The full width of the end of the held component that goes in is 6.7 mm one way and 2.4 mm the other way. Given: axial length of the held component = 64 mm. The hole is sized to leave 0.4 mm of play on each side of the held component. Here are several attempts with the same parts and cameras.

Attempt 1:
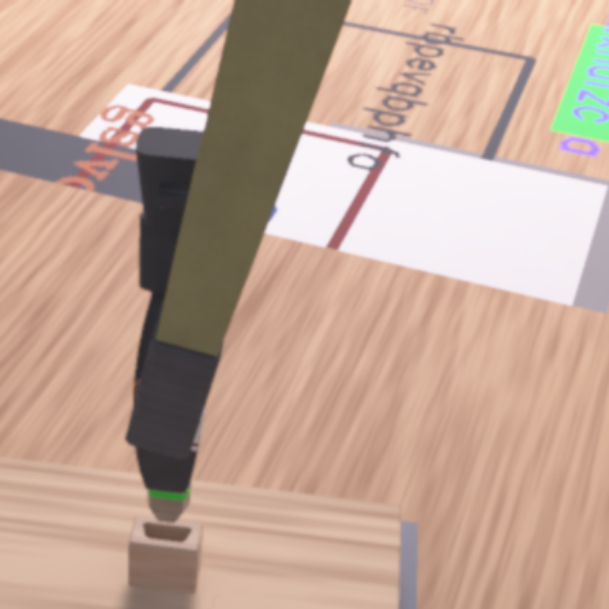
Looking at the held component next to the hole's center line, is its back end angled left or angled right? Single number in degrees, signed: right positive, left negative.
0
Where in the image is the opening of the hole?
[166, 532]

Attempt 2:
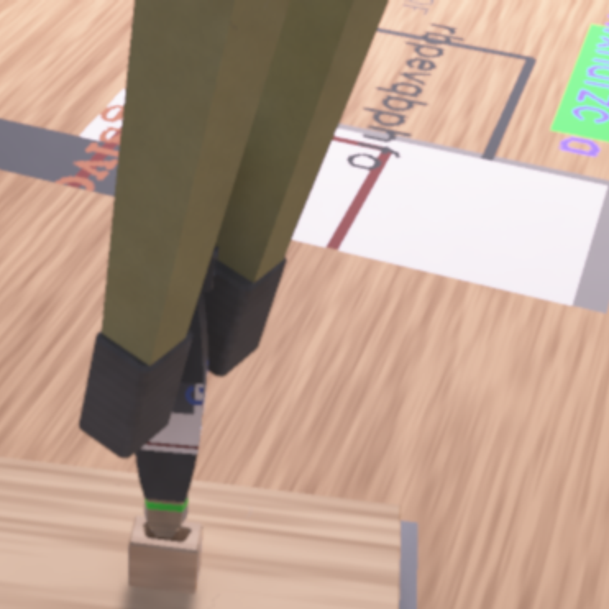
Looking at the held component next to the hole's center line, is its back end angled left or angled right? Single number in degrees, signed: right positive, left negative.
0
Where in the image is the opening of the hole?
[166, 532]

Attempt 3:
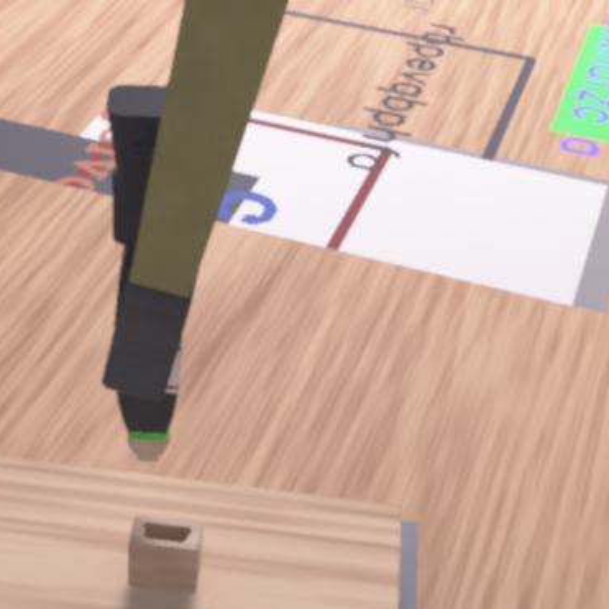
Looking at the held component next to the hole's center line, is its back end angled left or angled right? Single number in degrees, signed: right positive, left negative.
-1
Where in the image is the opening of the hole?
[166, 532]

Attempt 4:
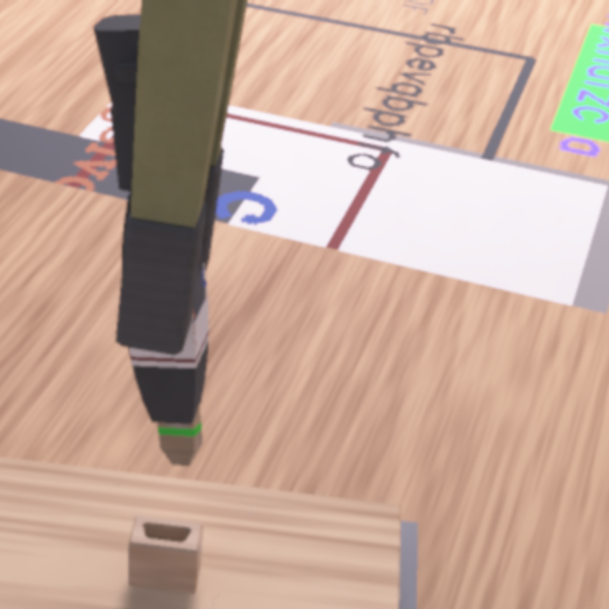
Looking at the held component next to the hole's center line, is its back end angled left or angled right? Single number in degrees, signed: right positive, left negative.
-7
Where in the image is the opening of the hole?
[166, 532]

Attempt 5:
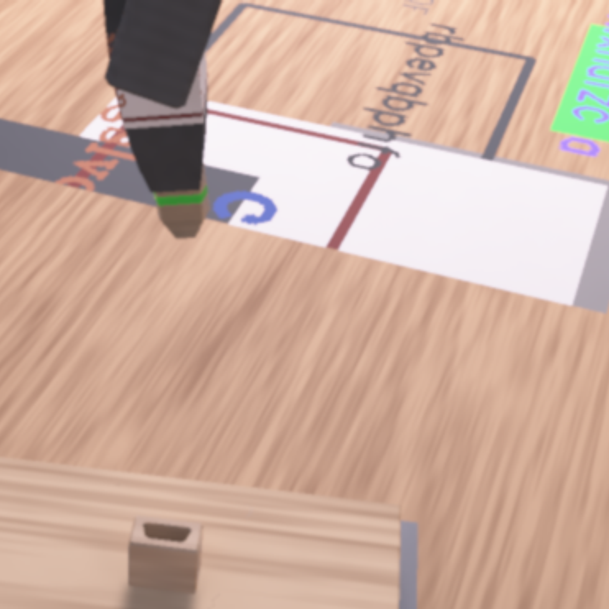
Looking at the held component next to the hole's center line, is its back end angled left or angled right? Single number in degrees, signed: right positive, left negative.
-9
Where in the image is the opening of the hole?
[166, 532]

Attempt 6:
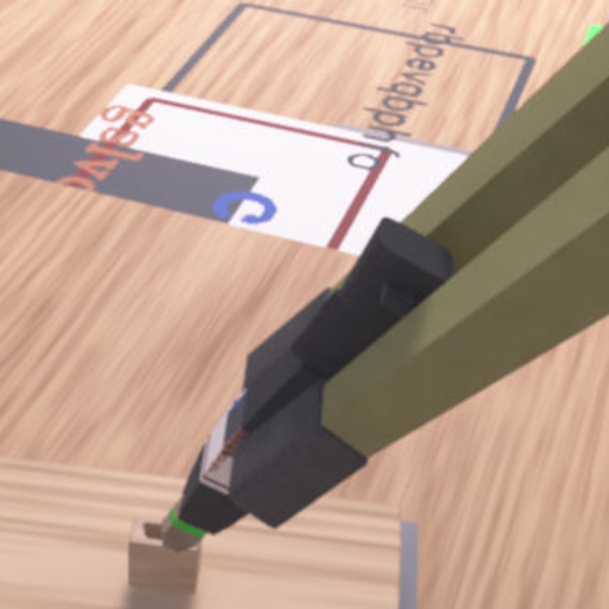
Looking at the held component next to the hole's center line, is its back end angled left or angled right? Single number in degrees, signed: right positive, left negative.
26
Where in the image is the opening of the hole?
[166, 532]

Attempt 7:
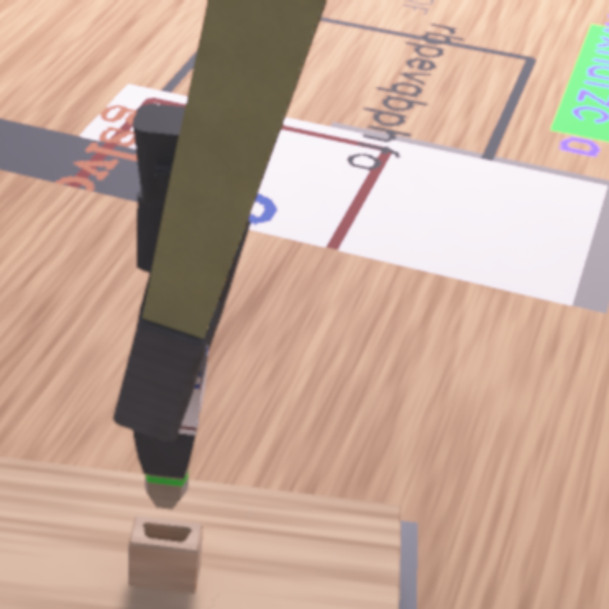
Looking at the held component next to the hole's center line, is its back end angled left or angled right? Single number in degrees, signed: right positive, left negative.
0
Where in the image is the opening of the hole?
[166, 532]

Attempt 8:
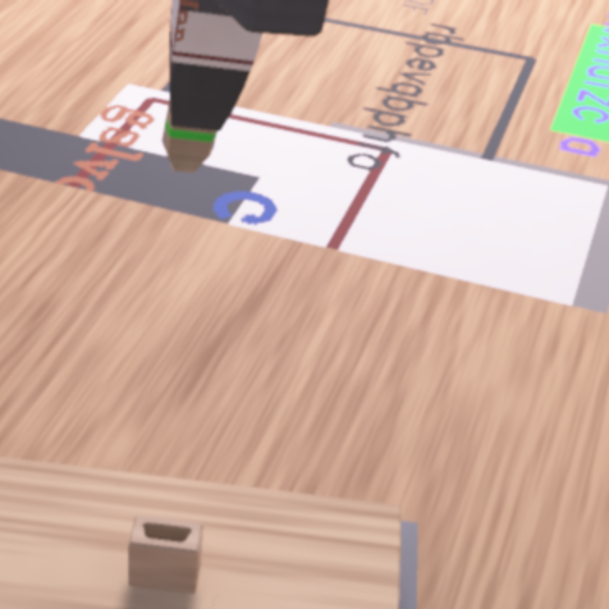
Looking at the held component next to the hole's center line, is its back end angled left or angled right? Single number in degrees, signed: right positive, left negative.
8
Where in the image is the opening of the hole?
[166, 532]
